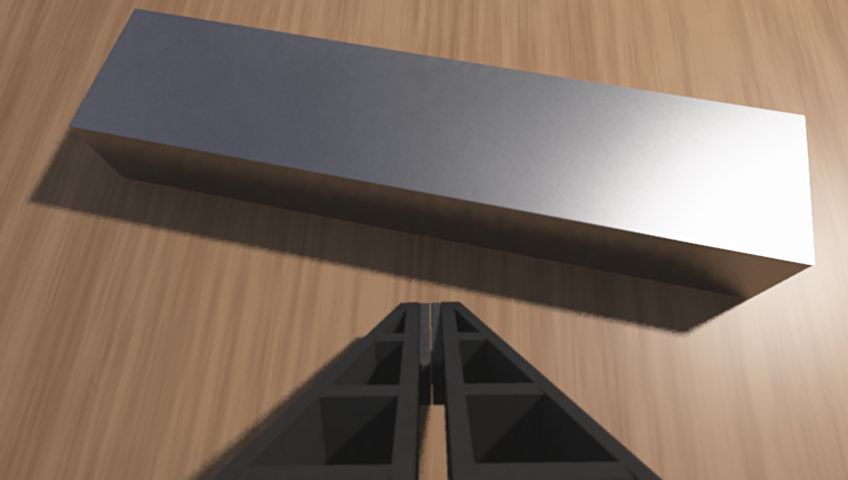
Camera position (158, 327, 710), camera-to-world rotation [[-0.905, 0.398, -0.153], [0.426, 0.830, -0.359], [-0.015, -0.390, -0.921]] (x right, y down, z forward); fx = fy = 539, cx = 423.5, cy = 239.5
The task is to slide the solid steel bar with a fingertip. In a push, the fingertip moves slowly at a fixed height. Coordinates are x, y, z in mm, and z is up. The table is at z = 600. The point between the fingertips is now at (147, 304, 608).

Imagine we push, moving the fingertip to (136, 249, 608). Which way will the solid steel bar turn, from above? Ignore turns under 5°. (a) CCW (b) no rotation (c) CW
c
